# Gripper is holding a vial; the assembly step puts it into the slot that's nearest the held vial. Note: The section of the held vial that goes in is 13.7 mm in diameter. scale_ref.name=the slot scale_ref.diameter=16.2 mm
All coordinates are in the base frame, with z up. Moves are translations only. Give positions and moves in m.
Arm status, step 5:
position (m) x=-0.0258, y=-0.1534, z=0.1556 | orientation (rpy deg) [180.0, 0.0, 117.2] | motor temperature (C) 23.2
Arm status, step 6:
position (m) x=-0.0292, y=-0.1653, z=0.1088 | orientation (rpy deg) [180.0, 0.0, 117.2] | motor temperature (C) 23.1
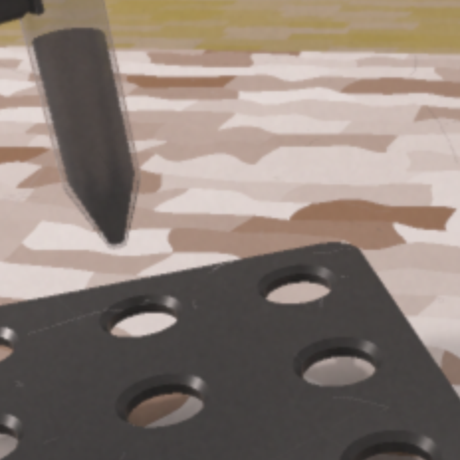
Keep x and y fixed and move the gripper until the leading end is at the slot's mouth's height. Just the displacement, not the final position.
x=0.0000, y=0.0000, z=-0.0355
